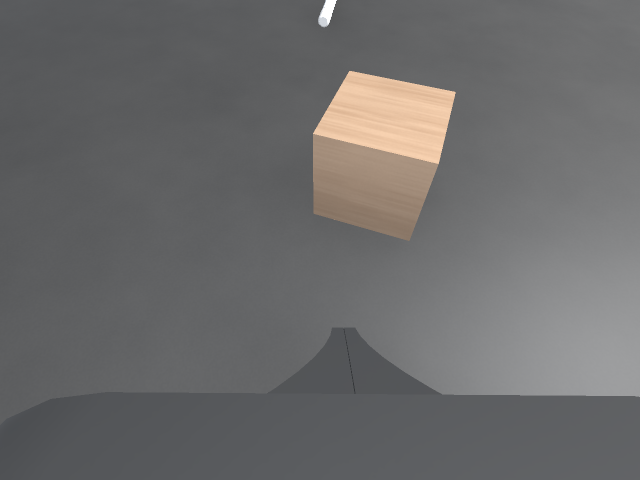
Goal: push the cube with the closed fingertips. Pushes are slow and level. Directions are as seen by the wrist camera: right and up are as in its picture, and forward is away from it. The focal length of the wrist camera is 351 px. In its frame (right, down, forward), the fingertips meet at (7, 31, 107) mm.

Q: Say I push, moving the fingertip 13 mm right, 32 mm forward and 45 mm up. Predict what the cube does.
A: It slides along with almost no turn.

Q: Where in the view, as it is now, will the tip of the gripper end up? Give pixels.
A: (370, 203)
